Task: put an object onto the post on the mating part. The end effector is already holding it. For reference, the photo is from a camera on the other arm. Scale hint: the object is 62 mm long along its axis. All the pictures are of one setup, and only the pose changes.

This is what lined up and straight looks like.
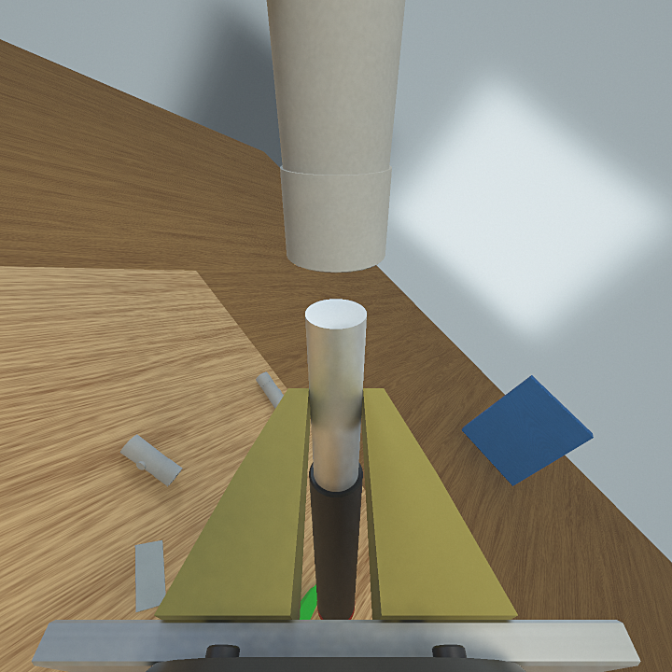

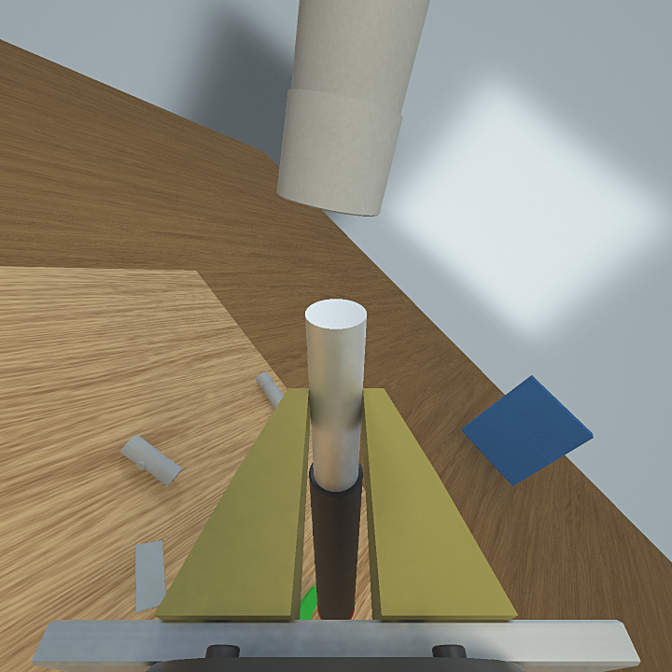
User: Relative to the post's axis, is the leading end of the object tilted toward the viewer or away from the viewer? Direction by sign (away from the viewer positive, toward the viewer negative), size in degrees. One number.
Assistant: -5
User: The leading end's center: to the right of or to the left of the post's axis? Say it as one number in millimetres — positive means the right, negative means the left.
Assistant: -1.6

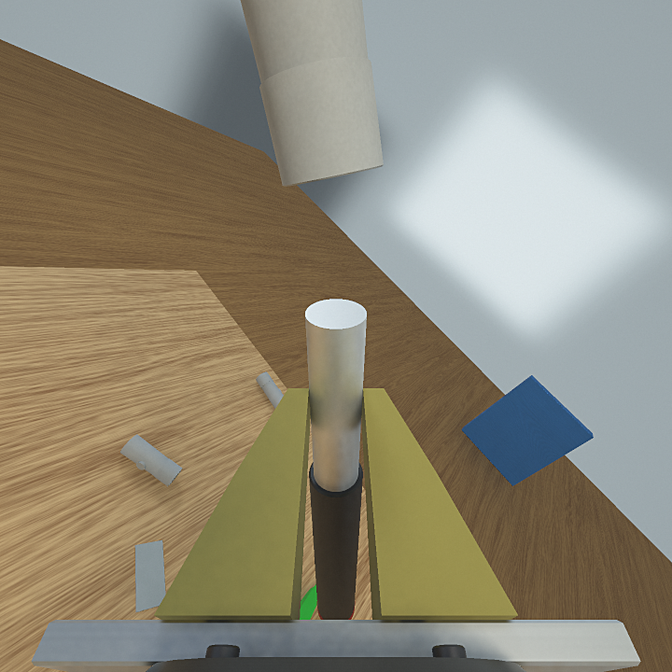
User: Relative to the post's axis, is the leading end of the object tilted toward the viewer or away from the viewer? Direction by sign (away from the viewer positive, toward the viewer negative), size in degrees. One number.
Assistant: -7
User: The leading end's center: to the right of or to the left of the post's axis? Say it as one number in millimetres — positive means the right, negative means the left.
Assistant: -0.7

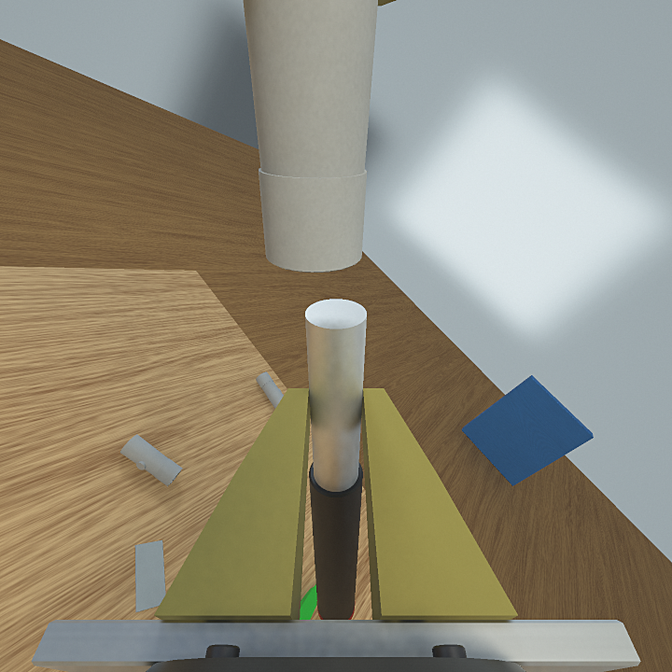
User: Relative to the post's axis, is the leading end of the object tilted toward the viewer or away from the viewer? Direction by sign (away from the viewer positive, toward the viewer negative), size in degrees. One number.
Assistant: -1
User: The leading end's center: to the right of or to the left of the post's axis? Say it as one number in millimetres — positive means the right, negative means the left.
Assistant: -5.0

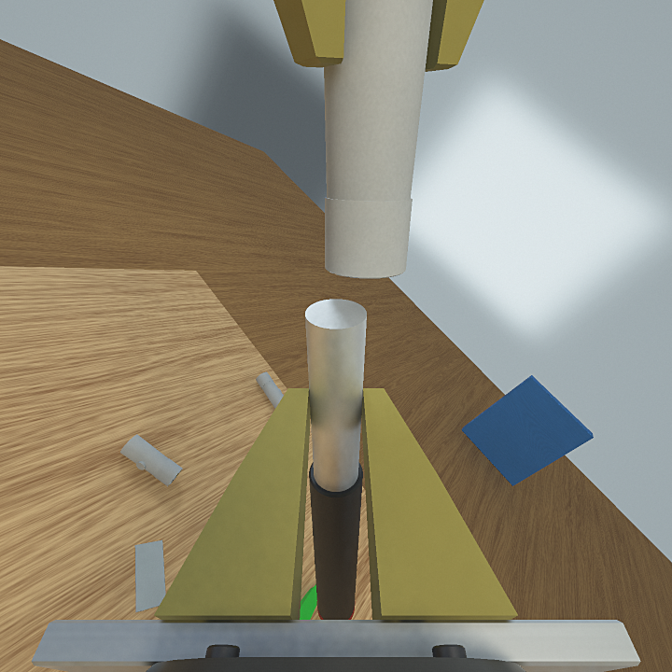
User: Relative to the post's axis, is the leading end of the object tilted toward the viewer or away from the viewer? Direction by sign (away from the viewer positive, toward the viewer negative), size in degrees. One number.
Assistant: -8
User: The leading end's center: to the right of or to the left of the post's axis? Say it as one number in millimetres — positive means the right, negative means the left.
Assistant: 7.4

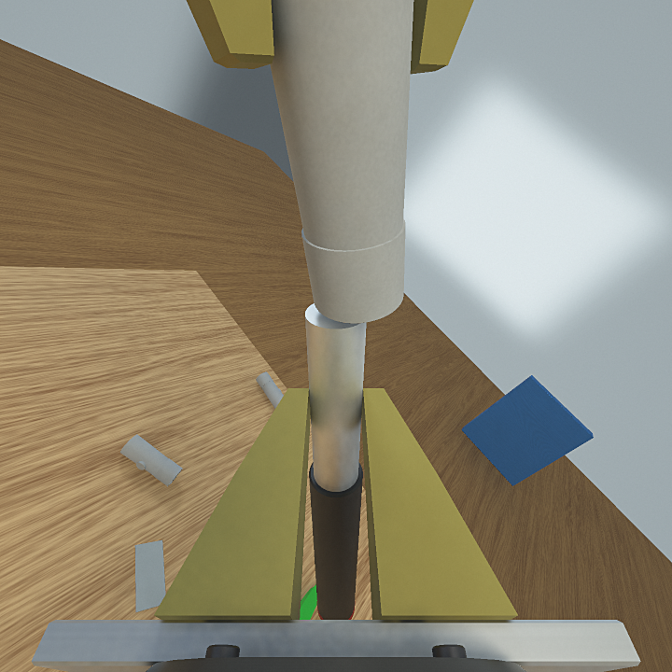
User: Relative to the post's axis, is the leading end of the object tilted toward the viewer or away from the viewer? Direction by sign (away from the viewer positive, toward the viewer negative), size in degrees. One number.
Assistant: 9
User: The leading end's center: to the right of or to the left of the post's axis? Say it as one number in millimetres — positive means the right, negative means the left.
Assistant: 5.5

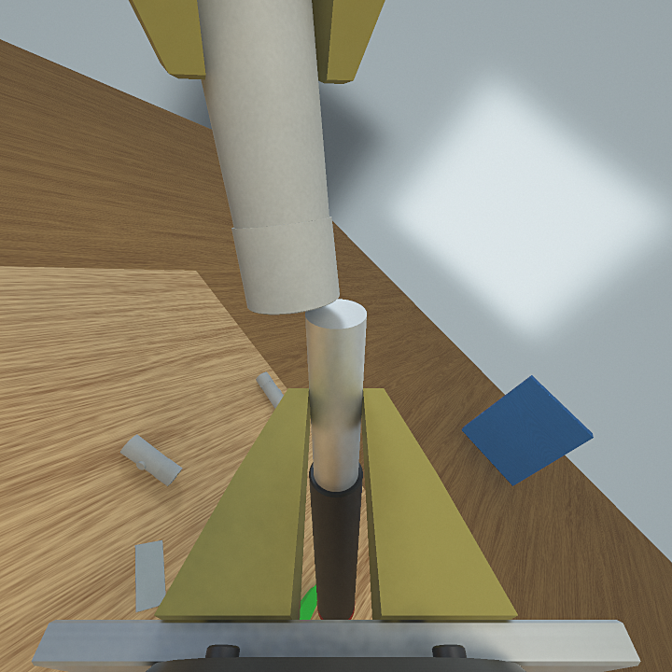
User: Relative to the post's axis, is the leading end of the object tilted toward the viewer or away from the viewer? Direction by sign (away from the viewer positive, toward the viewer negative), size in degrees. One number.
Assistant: -12
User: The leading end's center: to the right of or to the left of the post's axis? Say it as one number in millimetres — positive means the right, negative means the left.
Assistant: -10.3

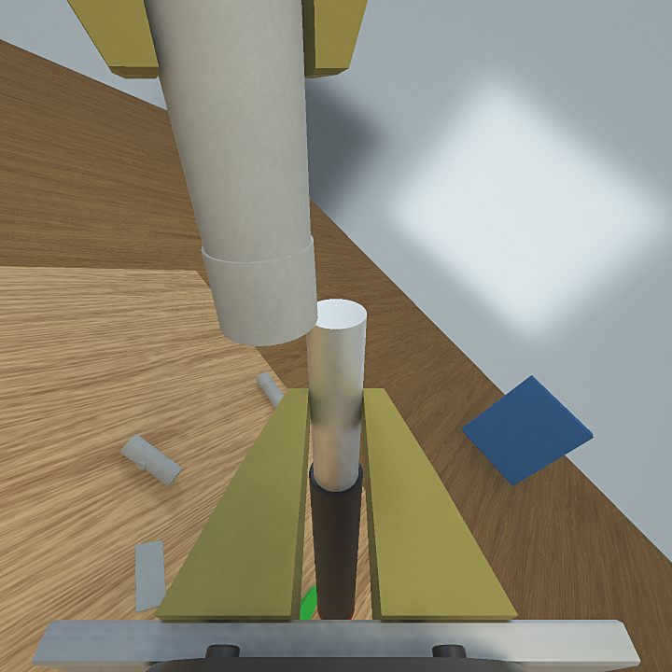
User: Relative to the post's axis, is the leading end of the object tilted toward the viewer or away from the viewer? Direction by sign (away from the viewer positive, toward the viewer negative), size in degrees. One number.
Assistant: 1
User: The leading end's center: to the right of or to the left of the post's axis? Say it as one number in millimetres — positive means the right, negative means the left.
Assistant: -16.0
